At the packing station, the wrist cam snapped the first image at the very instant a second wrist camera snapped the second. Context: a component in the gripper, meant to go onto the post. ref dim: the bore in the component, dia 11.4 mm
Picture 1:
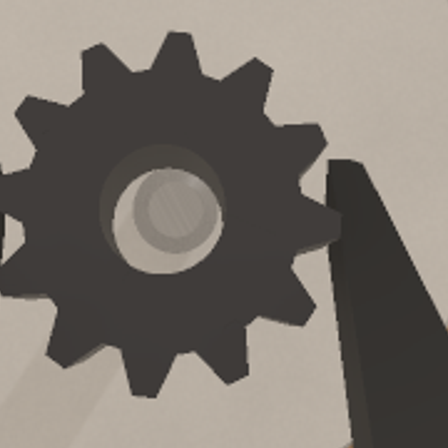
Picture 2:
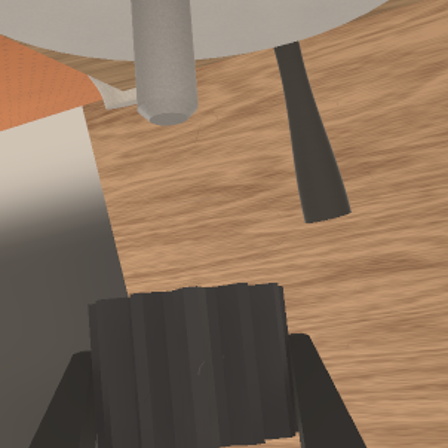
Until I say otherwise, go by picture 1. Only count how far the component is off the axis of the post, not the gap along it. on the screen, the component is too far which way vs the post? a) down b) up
a

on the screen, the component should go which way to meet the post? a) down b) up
b

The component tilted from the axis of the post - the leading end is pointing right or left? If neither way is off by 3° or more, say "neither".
neither

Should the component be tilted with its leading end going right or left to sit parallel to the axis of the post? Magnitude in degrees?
1° left

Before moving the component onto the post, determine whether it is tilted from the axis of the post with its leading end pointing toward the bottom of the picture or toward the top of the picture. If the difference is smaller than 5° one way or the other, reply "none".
none

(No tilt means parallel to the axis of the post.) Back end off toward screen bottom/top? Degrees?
Toward screen top, 4°
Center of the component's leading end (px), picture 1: (167, 223)
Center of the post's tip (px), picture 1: (175, 209)
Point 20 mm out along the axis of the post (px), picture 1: (176, 209)
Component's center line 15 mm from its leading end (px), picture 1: (164, 214)
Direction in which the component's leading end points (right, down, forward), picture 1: [0.00, 0.29, 0.96]
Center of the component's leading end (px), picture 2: (185, 295)
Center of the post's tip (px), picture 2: (168, 119)
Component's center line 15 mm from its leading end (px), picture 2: (194, 389)
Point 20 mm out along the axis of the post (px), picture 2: (176, 230)
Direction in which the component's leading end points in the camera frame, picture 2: [-0.10, -0.97, 0.22]
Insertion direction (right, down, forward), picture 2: [-0.08, -0.96, 0.28]
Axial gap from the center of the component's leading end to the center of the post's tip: 31.4 mm
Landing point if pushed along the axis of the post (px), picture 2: (173, 116)
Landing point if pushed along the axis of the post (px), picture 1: (168, 221)
